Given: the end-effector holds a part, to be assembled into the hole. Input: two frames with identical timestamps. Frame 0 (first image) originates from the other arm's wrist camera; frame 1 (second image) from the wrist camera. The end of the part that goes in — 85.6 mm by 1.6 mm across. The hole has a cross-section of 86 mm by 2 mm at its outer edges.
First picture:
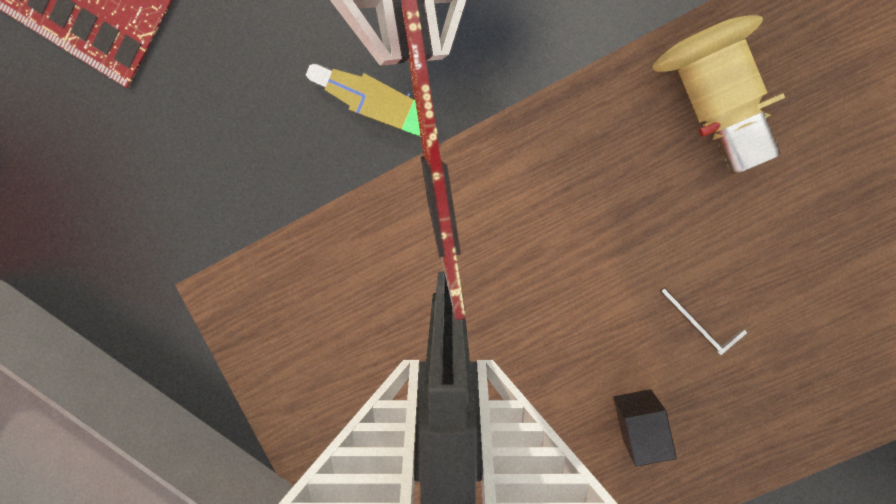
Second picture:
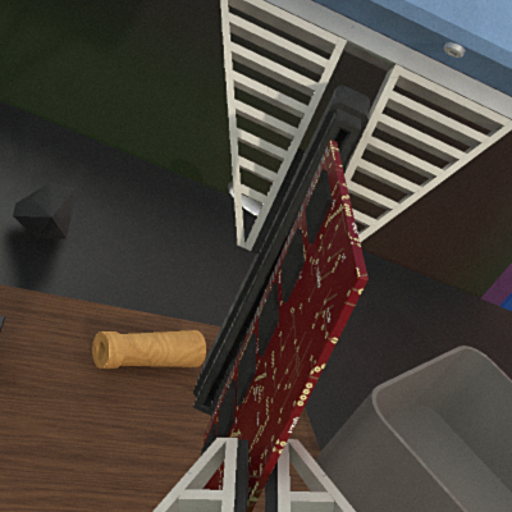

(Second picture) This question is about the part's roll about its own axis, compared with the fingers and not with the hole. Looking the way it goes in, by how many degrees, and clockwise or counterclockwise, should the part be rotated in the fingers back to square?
It should be rotated 18.9° counterclockwise back to square.

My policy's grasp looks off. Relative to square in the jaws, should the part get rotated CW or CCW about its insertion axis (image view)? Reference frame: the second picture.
CCW

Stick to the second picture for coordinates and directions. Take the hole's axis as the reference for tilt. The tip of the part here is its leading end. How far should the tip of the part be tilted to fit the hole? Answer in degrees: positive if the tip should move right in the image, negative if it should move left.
+8.7°

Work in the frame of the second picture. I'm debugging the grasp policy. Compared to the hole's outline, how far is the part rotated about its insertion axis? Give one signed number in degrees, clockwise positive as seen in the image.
-3.1°

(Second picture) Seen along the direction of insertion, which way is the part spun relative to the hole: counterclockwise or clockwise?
It's spun counterclockwise.
